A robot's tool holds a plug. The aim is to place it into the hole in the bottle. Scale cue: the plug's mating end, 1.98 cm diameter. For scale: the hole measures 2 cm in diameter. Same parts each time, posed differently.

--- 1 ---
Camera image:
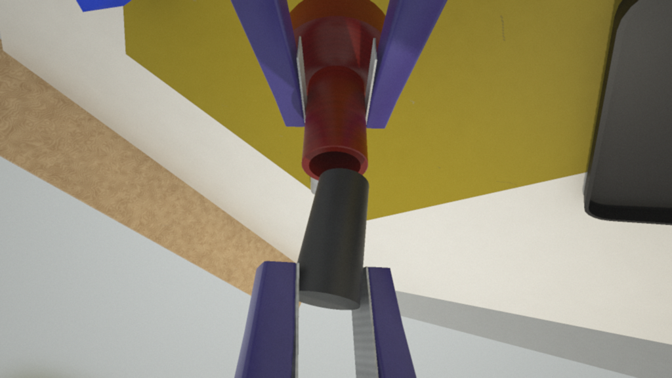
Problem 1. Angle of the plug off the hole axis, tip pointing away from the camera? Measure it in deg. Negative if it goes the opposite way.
+3
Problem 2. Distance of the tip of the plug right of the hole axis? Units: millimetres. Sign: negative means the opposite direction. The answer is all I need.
+3.4

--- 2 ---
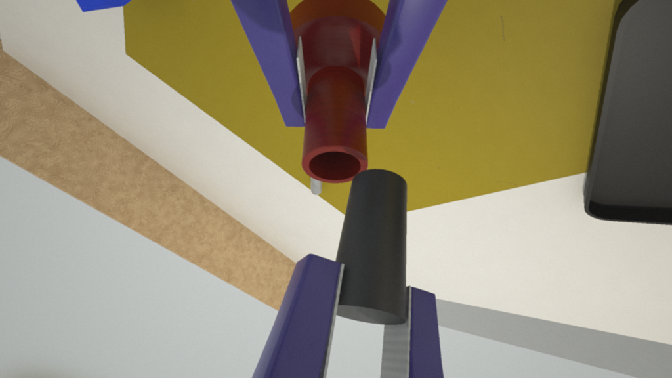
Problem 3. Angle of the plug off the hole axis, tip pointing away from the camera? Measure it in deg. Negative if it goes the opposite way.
+4
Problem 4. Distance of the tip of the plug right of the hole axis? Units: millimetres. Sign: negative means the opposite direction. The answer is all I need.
+15.7

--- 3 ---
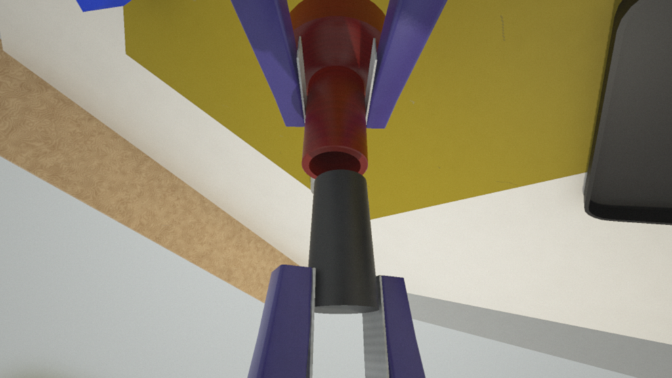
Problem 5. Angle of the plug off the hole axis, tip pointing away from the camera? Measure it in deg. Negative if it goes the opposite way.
-1
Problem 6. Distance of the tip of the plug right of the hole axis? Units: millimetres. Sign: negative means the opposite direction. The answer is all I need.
+2.1

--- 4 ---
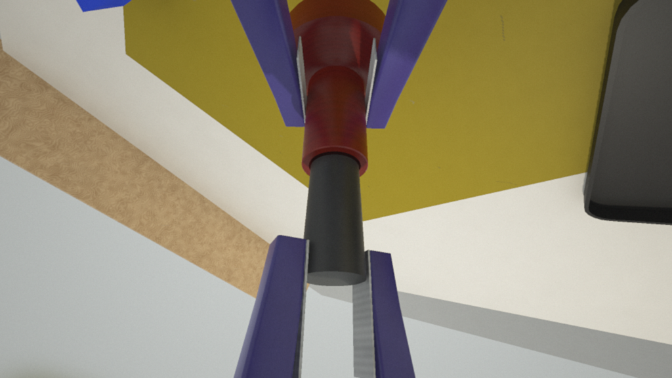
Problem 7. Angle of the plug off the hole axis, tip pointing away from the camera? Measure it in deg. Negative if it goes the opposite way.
0
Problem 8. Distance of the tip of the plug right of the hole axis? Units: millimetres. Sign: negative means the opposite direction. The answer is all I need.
0.0

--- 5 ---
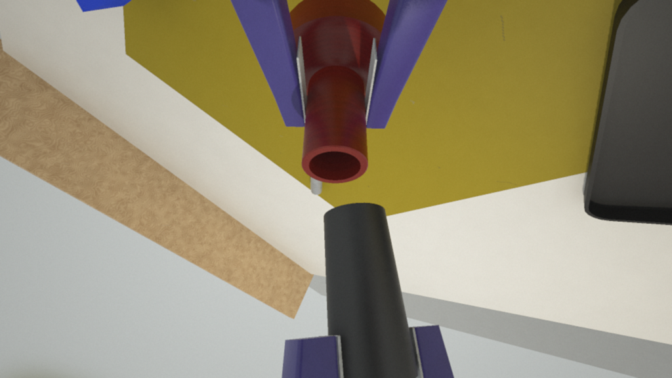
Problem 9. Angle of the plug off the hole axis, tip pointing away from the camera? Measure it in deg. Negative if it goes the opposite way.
-4
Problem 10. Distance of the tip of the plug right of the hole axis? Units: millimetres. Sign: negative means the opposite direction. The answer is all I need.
+6.6

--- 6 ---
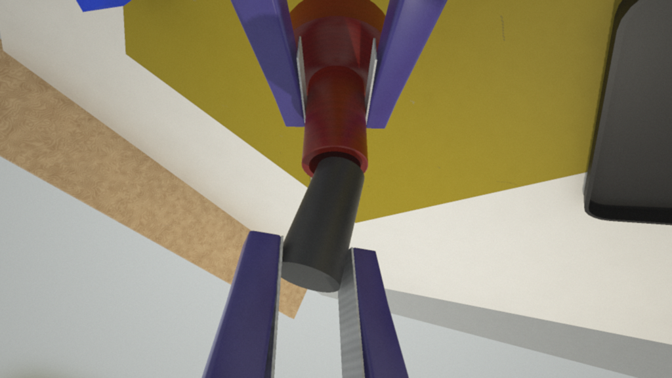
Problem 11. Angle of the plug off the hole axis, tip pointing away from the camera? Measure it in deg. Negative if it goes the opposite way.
+7
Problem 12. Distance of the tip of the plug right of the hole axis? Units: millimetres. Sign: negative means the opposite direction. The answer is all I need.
+2.2

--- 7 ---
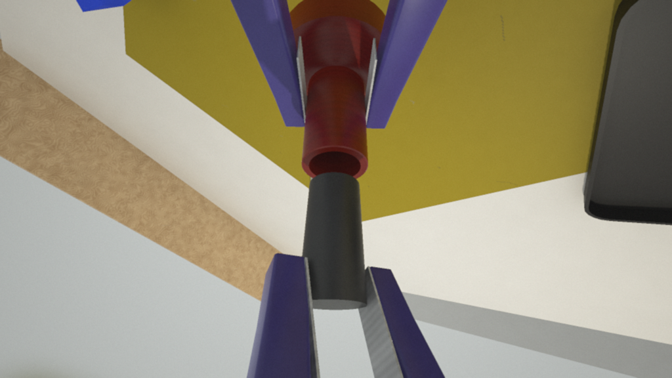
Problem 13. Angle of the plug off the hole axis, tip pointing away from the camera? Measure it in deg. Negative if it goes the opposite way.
0
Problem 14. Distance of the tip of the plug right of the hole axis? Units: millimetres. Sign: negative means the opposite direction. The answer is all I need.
0.0

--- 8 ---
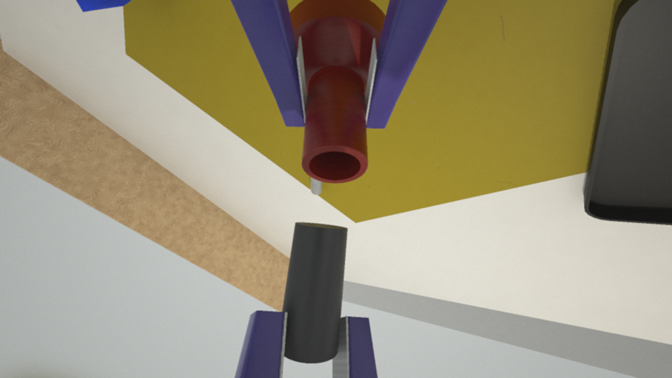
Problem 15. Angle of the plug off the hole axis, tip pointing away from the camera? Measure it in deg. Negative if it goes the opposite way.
-26
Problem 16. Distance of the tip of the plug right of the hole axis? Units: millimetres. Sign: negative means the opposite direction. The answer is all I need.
-4.2
